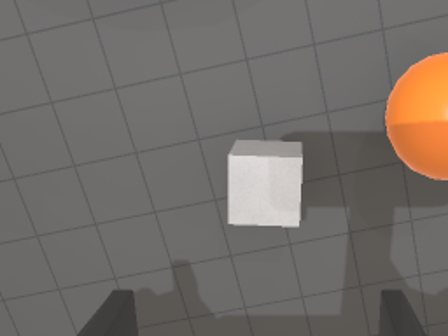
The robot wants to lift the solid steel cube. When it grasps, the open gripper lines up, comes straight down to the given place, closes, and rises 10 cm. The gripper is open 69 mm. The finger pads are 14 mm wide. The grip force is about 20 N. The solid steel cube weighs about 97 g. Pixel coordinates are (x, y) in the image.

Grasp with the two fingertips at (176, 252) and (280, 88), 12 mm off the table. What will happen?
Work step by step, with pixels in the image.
Way in: clear.
The fingers overlap it by 11 mm from their tips.
They meet a corner or a slope.
That's too steep for friction to hold.
Answer: It slips out as the fingers close.
